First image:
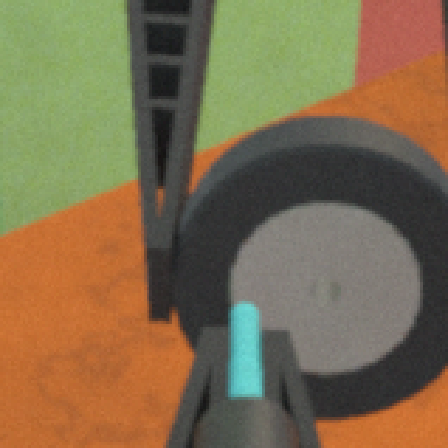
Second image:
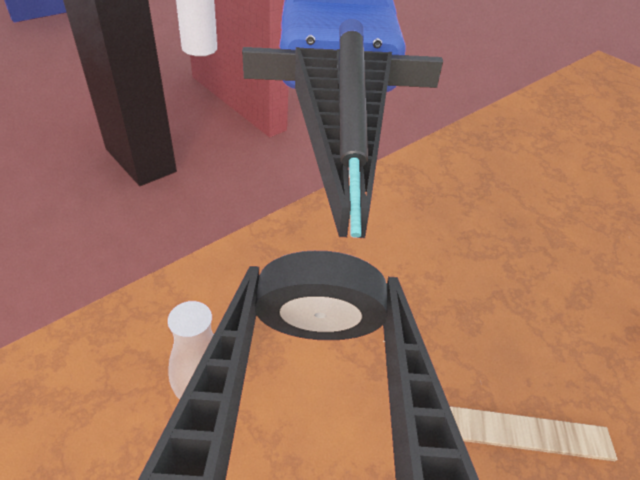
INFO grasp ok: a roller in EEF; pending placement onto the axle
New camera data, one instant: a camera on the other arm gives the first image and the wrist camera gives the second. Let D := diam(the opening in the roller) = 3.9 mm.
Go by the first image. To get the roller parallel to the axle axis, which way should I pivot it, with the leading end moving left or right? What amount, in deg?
3° right

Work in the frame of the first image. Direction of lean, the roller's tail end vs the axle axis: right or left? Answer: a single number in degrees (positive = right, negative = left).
3

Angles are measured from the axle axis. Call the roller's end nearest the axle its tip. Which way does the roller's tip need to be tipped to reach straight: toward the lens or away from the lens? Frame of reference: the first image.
Toward the lens, by 5°.

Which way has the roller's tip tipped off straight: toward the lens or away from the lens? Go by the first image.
Away from the lens, by 5°.

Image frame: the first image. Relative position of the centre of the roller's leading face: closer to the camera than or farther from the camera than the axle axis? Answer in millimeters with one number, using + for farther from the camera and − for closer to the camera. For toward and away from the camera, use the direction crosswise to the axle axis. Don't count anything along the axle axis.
4

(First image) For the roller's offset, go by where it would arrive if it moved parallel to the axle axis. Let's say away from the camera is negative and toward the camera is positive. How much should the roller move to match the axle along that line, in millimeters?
+4 mm
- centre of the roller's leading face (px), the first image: (325, 291)
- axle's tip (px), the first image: (244, 316)
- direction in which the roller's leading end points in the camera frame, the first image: [-0.05, 0.41, -0.91]
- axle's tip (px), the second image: (355, 235)
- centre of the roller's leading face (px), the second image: (322, 282)
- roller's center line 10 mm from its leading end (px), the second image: (320, 311)
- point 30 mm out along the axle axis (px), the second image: (357, 323)
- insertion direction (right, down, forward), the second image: [0.01, -0.88, 0.47]
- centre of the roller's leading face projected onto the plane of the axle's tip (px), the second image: (323, 237)
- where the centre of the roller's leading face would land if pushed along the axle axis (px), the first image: (333, 342)

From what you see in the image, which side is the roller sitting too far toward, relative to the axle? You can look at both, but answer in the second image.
The left

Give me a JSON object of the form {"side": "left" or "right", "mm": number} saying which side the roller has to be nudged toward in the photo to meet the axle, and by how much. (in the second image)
{"side": "right", "mm": 11}

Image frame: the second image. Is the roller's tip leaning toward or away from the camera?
It's leaning away from the camera.

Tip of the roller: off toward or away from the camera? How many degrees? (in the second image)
Away, 6°
